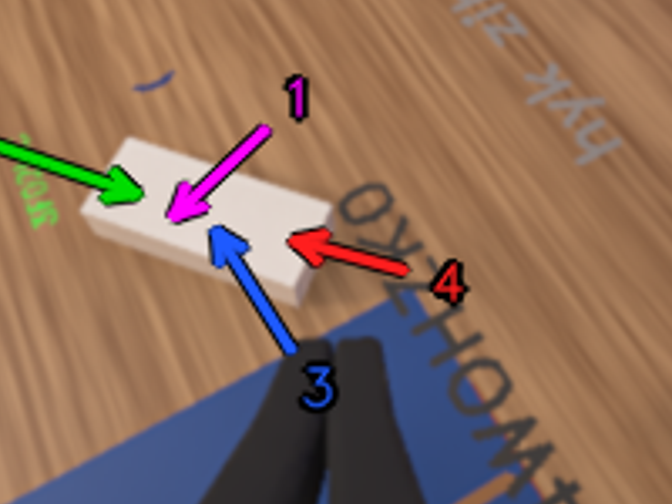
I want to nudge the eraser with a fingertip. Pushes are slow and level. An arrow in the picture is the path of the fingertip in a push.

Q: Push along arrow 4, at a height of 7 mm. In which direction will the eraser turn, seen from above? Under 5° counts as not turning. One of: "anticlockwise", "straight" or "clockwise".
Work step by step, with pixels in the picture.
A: The push goes from (403, 270) to (295, 240).
In the picture, it goes mostly left.
The center of mass is at (210, 219).
The push's line passes through the center of mass.
Pushing left, through the center of mass, slides it with almost no turn.
Answer: straight
